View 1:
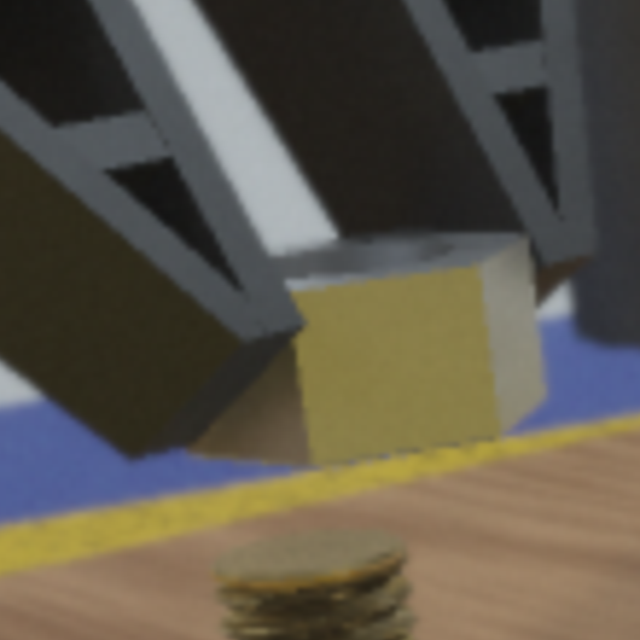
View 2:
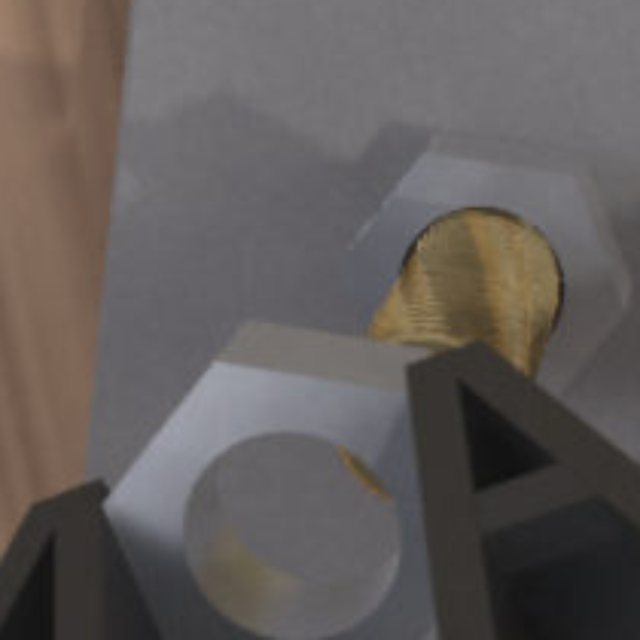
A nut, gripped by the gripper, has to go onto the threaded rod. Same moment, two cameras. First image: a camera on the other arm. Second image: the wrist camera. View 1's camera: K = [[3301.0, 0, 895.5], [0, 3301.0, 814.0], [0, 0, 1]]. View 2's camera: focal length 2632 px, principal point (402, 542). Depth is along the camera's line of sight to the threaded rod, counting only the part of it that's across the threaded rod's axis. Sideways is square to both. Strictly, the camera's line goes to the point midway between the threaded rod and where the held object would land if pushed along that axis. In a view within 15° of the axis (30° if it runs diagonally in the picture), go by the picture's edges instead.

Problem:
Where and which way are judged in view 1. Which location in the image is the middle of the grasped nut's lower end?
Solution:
(369, 429)
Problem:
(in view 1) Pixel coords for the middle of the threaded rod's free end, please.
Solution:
(307, 550)
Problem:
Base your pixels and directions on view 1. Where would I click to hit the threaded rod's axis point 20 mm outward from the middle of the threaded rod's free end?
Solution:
(258, 211)
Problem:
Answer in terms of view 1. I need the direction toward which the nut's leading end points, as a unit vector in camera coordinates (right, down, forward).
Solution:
[0.08, 0.95, 0.31]
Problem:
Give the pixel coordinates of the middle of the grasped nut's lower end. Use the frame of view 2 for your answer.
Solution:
(318, 484)
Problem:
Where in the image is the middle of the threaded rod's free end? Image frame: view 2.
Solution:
(423, 423)
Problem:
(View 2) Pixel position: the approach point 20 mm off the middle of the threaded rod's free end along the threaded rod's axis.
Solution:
(380, 523)
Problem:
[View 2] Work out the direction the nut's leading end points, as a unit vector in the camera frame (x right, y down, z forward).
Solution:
[0.13, -0.32, 0.94]
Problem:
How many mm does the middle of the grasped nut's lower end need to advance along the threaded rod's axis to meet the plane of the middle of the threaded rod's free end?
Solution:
6 mm
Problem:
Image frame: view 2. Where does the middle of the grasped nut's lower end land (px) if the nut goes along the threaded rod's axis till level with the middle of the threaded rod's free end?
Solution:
(333, 456)
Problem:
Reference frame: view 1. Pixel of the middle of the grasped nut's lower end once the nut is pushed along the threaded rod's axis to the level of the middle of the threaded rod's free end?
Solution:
(383, 526)
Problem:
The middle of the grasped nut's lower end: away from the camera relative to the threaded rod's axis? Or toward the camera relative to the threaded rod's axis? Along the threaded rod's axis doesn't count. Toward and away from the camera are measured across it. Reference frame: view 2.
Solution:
away
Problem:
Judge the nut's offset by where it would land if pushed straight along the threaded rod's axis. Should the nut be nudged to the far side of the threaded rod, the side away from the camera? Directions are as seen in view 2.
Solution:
No
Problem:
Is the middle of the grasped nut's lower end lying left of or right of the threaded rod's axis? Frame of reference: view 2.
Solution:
left
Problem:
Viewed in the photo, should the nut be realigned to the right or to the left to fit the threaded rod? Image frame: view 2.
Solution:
Right
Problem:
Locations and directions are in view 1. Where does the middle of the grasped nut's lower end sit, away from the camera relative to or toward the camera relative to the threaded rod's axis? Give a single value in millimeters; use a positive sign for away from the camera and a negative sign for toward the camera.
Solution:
4
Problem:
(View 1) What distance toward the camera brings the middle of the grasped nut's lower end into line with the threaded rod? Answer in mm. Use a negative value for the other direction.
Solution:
4
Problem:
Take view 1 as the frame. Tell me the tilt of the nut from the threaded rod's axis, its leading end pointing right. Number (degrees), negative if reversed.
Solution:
0
